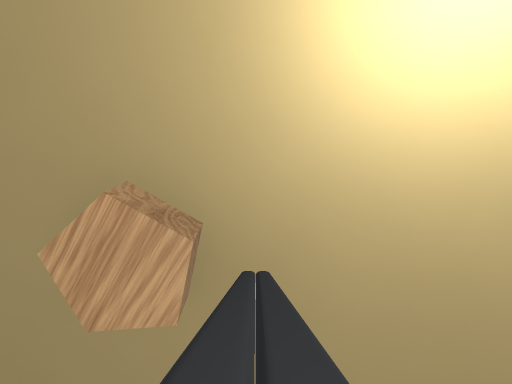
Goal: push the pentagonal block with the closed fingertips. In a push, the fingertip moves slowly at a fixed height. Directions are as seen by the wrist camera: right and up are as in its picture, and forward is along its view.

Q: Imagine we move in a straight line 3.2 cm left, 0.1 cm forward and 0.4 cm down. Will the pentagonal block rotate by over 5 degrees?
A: Yes
